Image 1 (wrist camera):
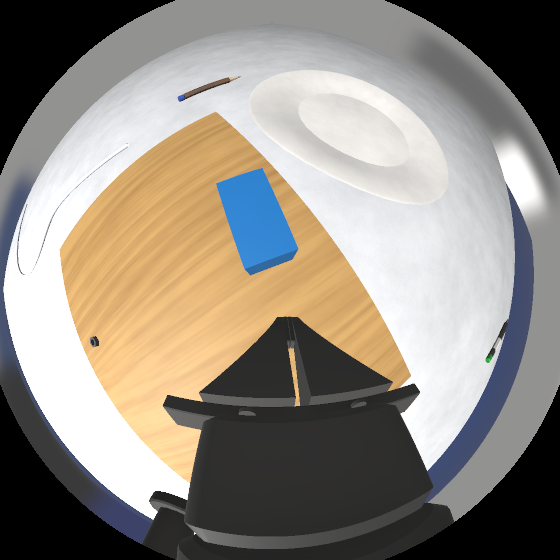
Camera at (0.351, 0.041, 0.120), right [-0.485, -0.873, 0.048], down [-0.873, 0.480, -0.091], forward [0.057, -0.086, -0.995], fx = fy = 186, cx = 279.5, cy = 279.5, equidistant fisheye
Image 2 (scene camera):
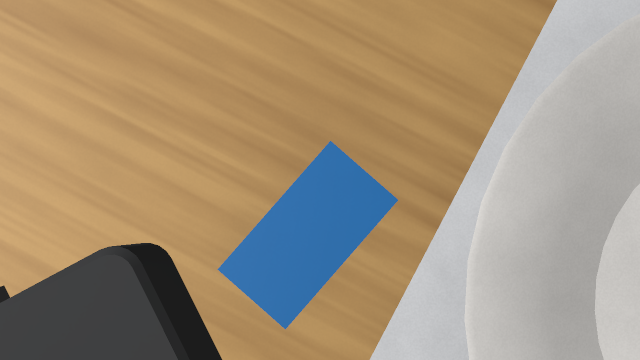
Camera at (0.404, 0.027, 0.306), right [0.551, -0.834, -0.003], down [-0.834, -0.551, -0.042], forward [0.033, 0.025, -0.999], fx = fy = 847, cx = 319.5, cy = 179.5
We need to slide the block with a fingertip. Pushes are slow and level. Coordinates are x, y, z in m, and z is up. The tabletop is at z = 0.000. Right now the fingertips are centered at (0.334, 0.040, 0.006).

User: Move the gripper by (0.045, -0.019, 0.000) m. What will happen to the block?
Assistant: It slides, and turns counterclockwise by about 10° (seen from above).

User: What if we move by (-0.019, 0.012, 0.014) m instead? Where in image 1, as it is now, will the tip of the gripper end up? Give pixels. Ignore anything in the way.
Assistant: (287, 361)

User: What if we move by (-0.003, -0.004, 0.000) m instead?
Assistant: (295, 320)
